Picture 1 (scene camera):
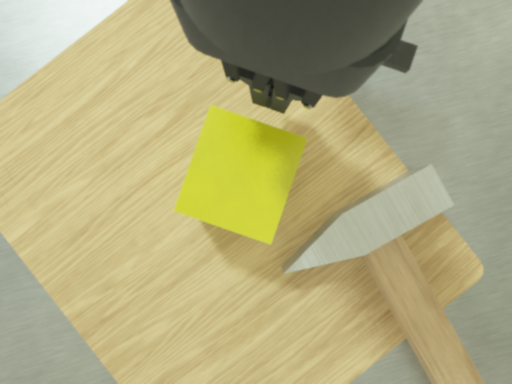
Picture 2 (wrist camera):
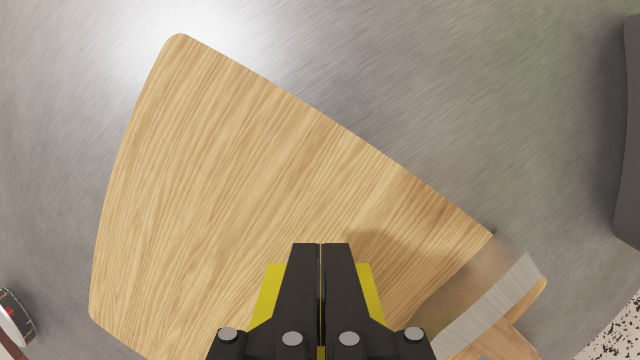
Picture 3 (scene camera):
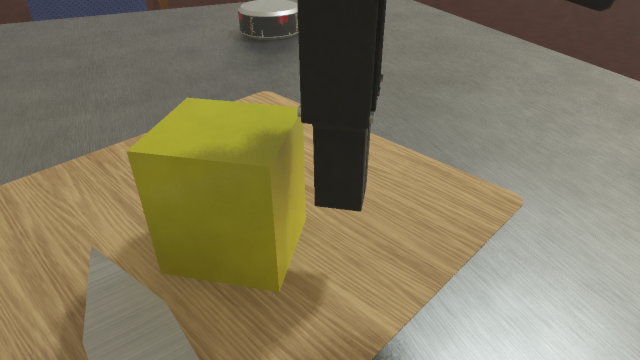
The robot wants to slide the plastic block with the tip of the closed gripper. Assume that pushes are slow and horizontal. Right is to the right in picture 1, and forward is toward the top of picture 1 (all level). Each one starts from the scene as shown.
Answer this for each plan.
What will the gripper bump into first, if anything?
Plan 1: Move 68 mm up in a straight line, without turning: Nothing
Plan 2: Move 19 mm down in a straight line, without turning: Nothing
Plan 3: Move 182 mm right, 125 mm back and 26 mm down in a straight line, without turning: The hammer
